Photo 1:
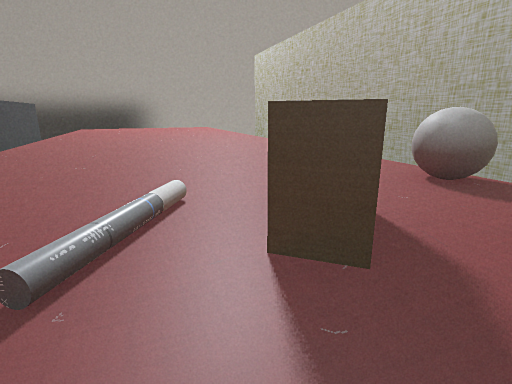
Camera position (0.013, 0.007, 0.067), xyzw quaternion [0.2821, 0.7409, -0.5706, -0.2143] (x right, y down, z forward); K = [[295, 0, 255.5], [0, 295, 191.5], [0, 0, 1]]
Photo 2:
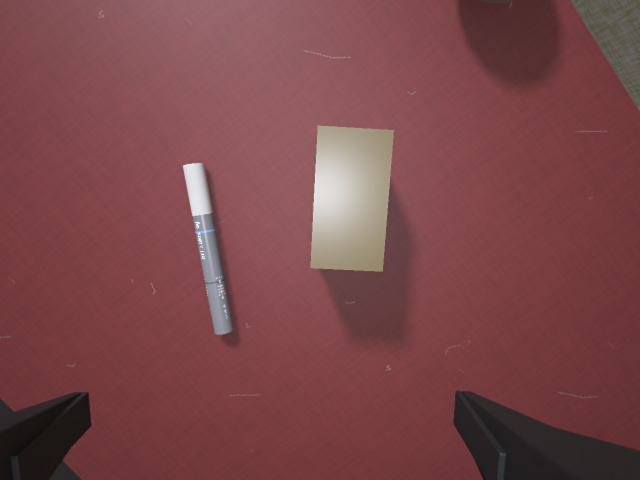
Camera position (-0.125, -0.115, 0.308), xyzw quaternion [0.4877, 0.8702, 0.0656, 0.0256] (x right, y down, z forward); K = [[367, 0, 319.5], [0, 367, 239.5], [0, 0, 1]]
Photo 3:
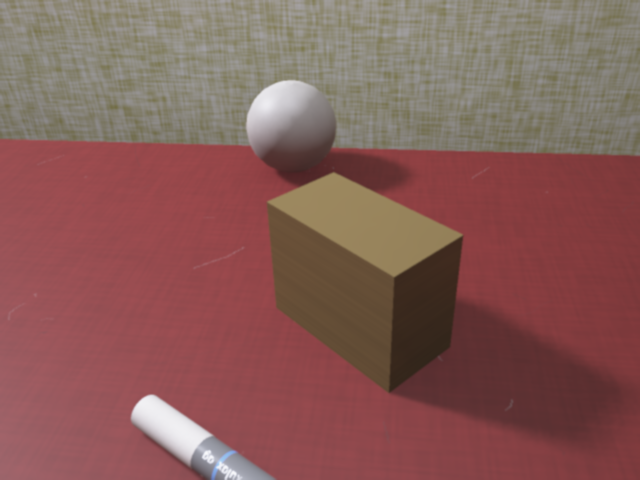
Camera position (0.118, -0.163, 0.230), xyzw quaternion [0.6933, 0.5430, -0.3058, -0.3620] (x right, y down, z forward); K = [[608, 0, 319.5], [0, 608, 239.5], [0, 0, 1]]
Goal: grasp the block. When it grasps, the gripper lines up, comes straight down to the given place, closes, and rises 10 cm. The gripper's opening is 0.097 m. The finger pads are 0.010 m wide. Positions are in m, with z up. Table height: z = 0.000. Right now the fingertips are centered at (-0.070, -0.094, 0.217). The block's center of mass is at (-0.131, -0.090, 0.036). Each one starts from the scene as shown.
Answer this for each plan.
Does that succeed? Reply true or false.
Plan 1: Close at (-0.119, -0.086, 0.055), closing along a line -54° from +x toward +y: true
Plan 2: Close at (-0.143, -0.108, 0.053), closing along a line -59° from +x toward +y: true
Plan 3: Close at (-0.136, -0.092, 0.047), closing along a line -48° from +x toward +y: true
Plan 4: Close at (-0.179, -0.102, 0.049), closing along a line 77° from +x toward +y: false
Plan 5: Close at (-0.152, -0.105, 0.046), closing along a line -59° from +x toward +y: true
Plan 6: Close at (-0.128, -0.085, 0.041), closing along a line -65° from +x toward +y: true
